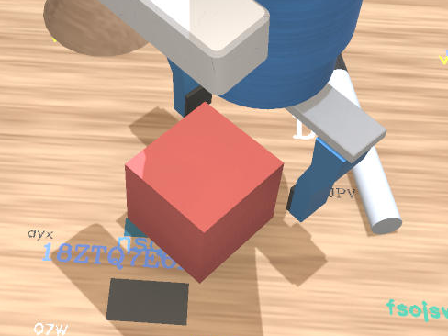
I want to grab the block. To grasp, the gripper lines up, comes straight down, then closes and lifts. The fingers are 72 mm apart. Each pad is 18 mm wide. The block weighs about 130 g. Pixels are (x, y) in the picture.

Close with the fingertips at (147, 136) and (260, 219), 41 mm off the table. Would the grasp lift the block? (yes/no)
yes
